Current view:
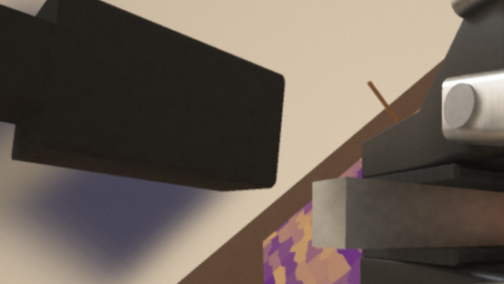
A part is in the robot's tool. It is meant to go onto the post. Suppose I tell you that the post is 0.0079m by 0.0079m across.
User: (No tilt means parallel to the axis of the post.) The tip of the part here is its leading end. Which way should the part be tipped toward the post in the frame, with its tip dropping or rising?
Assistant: rising

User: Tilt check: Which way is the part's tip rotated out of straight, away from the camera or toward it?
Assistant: The tip is rotated 9° away from the camera.

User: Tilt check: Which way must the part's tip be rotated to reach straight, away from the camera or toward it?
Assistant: The tip must be rotated 9° toward the camera.

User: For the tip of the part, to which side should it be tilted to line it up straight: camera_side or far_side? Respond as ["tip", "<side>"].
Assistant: ["tip", "camera_side"]

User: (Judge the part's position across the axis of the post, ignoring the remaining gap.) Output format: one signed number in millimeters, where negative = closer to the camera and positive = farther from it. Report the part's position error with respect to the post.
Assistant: 6

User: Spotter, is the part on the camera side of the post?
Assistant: No

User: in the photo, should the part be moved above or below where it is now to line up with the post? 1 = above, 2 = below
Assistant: 2

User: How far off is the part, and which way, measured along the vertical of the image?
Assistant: 8 mm toward the top
